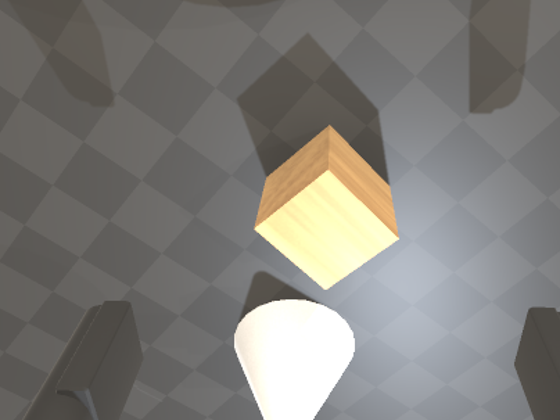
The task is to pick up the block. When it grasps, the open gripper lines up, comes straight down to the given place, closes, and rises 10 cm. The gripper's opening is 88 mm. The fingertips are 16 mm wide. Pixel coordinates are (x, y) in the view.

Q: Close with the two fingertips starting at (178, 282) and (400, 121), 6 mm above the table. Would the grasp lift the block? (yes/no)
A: yes
